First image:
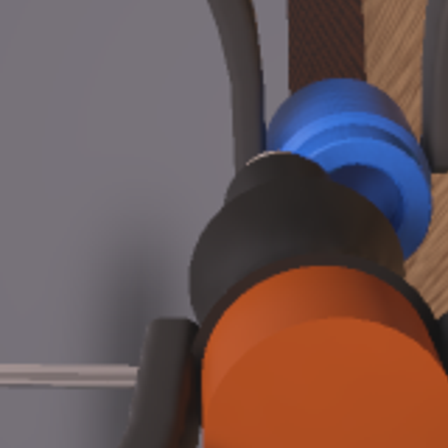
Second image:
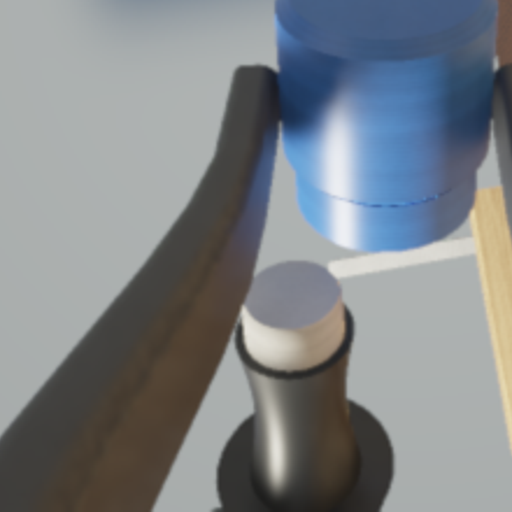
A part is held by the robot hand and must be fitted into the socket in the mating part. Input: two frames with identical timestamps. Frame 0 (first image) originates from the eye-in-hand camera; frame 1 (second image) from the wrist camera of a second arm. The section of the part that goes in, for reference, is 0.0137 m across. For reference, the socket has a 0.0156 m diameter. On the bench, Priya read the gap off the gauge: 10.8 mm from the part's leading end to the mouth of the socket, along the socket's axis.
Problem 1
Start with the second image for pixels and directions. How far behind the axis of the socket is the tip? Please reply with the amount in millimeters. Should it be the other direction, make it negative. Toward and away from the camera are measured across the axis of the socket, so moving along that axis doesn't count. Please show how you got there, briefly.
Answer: The second image: tip at (291, 293), socket at (386, 190)
The first image: tip at (278, 192), socket at (357, 211)
Let g be the gap along the axis, d the offset away from the second image's camera, and s the offset to the right in the second image
s ≈ -13.4 mm
In the second image it looks 13.5 mm out along the axis: 0.76 g - 0.64 d - 0.04 s = 13.5
In the first image it looks -6.1 mm out along the axis: 0.39 g + 0.87 d + 0.29 s = -6.1
Solving: g = 10.8 mm, d = -7.4 mm
Answer: -7.4
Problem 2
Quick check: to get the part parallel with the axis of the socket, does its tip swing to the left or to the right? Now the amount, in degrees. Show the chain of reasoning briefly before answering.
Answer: Tip at (291, 293)
30 mm back along its center line: (304, 449)
If it were straight, that would be at (300, 441)
The difference has a component of 3.9 px to the right
At about 6.76 px/mm, that's 3.9 / 6.76 = 0.6 mm
Its rear end leans asin(0.6 / 30) = 1° that way, so its tip points to the left
Answer: 1 degree right
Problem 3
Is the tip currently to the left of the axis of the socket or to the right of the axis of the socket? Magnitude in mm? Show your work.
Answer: Tip at (291, 293), socket at (386, 190)
Gap along the axis ≈ 10.8 mm
Pushed straight in, it lands at (288, 232)
Its miss has a component of 99.6 px to the left
Scale that way ≈ 7.44 px/mm
Offset = 99.6 / 7.44 = 13.4 mm
Answer: 13.4 mm left
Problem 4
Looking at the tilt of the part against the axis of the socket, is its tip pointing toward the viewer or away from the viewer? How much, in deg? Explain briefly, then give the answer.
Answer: Tip at (291, 293)
30 mm back along its center line: (304, 449)
If it were straight, that would be at (300, 441)
The difference has a component of 7.9 px toward the viewer
At about 6.01 px/mm, that's 7.9 / 6.01 = 1.3 mm
Its rear end leans asin(1.3 / 30) = 2° that way, so its tip points away from the viewer
Answer: 2 degrees away
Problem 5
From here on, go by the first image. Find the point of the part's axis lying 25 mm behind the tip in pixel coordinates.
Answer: (292, 255)
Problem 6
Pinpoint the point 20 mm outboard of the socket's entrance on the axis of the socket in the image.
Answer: (372, 263)
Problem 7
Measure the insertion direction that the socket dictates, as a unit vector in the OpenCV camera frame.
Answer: [-0.11, -0.35, 0.93]
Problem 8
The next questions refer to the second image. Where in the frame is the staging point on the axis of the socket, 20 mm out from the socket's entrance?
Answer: (386, 296)
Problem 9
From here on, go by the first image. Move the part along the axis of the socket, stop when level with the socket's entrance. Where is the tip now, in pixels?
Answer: (275, 168)
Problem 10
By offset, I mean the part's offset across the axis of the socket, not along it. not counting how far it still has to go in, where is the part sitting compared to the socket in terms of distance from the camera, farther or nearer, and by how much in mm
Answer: nearer, 10.4 mm
